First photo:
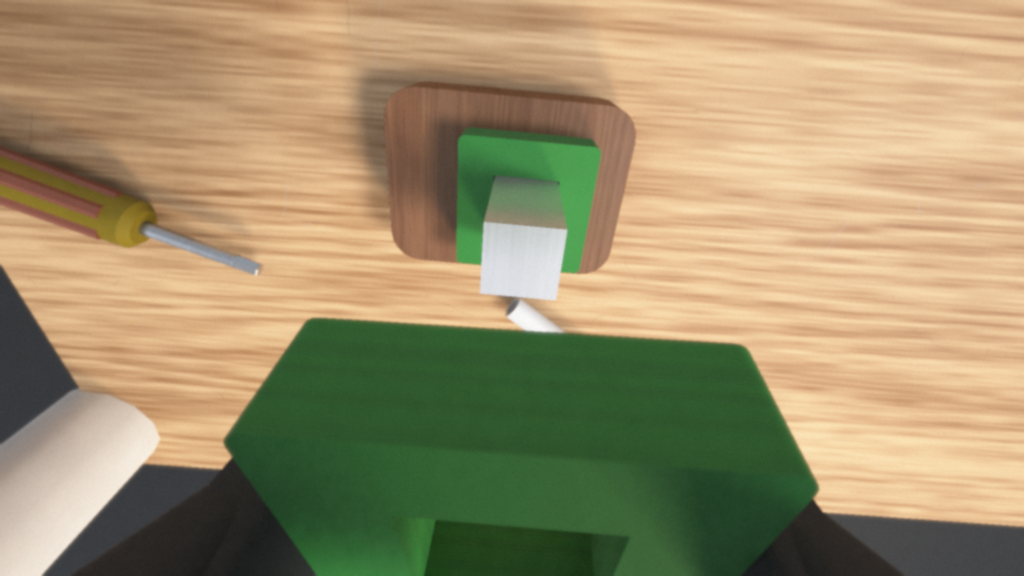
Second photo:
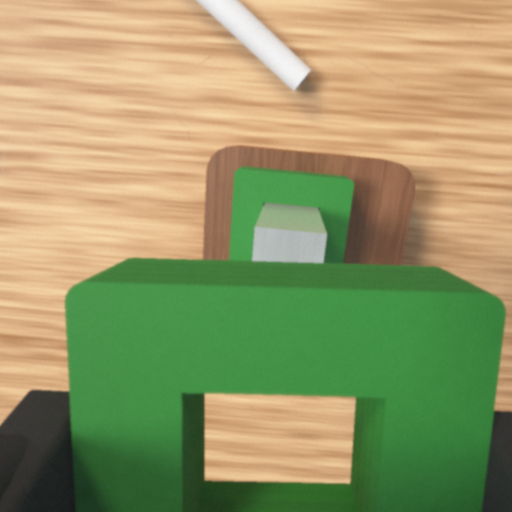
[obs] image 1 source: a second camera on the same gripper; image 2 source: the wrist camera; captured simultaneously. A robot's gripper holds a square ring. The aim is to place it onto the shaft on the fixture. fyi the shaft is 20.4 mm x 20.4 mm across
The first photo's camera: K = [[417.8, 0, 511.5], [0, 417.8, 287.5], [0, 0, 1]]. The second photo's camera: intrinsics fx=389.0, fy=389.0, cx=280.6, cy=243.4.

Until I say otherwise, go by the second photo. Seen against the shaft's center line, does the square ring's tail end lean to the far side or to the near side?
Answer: Near side
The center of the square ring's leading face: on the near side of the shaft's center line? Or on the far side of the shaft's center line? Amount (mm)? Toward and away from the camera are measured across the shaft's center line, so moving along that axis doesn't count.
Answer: 2.8 mm to the far side
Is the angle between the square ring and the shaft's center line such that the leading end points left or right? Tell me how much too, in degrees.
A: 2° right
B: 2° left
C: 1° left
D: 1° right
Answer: B
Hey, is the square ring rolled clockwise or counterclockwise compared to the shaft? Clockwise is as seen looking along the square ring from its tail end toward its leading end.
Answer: Counterclockwise
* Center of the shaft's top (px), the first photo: [521, 263]
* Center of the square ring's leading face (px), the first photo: [516, 454]
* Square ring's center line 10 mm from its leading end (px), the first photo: [510, 537]
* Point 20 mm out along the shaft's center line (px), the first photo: [520, 305]
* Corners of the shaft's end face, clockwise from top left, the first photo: [483, 222], [567, 229], [555, 300], [480, 293]
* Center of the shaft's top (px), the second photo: [287, 264]
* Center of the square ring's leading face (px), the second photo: [279, 414]
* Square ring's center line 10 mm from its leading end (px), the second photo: [280, 464]
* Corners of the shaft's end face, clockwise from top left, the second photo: [254, 226], [327, 233], [318, 300], [249, 293]
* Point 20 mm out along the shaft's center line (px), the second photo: [286, 291]
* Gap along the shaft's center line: 59.4 mm
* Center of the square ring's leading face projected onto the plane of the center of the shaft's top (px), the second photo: [286, 273]
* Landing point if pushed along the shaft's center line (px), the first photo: [522, 253]
